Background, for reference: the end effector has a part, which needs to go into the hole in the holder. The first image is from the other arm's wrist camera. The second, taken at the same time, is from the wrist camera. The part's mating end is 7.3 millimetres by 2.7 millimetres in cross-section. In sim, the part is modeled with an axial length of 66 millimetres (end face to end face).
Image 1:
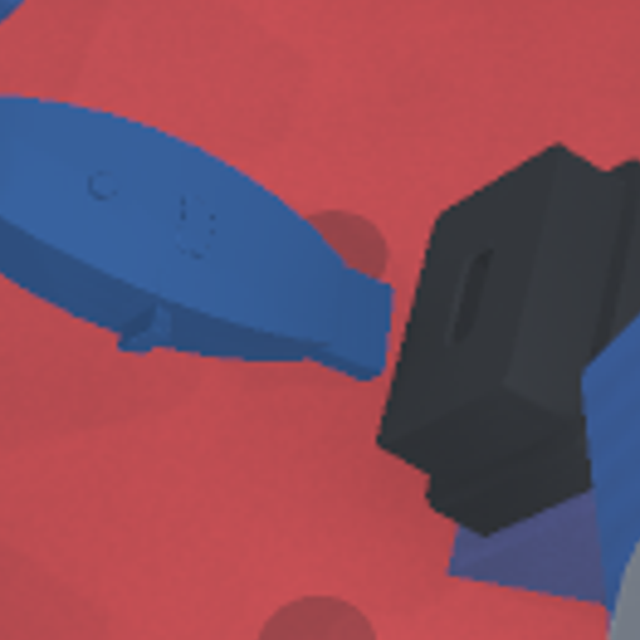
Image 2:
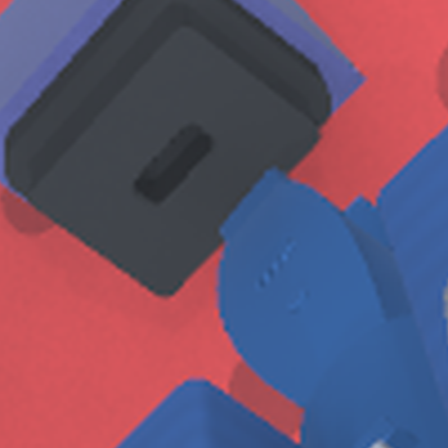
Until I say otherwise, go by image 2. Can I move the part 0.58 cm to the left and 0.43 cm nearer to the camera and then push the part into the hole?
Not yet. Swing the part's tail end 6° to the left and 5° further from the camera, pivoting on its tip. Then make that move, and push it straight in.
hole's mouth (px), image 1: (468, 294)
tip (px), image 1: (380, 334)
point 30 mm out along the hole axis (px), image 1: (122, 89)
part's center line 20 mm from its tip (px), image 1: (147, 235)
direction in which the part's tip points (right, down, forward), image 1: [0.81, 0.40, 0.43]
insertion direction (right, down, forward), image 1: [0.80, 0.50, 0.33]
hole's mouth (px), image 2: (174, 167)
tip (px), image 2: (256, 206)
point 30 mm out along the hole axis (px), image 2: (217, 351)
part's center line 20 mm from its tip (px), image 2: (315, 297)
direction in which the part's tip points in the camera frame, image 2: [-0.11, -0.30, 0.95]
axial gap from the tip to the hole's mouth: 0.26 cm
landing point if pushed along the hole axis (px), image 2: (252, 192)
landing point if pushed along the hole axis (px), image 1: (407, 350)
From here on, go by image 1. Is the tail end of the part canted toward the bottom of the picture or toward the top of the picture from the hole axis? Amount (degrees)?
6° down
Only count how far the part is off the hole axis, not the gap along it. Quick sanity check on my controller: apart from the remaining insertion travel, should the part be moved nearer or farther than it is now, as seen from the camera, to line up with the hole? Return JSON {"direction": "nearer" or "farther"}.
{"direction": "nearer"}
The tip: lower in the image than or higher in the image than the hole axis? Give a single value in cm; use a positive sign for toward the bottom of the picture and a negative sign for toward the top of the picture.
0.57
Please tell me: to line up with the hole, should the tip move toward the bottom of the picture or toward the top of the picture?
up
